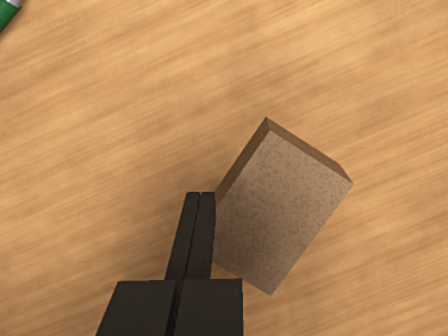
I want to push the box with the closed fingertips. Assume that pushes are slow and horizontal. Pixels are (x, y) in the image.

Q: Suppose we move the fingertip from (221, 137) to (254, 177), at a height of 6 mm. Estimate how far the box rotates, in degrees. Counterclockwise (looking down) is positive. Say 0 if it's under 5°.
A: 0
